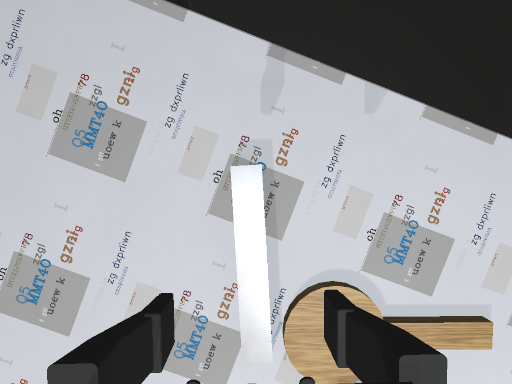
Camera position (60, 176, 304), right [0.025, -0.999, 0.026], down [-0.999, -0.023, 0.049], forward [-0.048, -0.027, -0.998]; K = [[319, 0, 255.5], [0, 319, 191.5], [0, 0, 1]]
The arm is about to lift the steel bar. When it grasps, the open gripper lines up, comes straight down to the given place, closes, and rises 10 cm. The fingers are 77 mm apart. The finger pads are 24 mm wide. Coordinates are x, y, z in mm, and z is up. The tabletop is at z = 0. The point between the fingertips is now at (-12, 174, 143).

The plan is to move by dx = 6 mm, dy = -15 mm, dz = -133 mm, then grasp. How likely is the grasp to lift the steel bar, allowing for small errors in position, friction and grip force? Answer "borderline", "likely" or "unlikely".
likely
